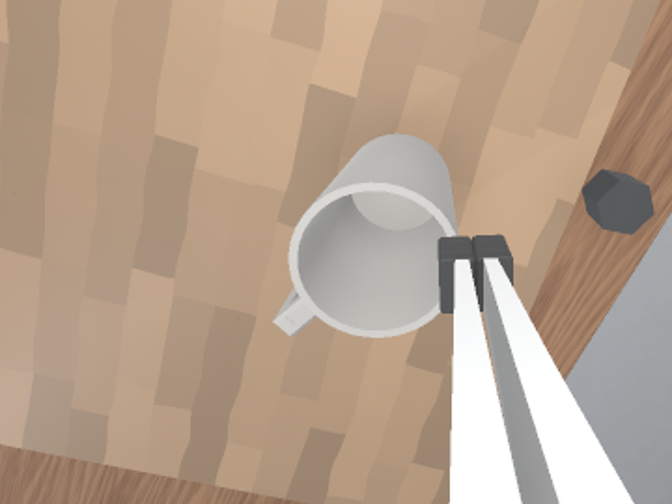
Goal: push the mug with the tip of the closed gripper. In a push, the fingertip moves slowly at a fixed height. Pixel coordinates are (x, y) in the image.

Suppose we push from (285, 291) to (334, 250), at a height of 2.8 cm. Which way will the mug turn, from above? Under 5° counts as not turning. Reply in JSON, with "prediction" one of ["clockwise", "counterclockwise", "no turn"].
{"prediction": "no turn"}
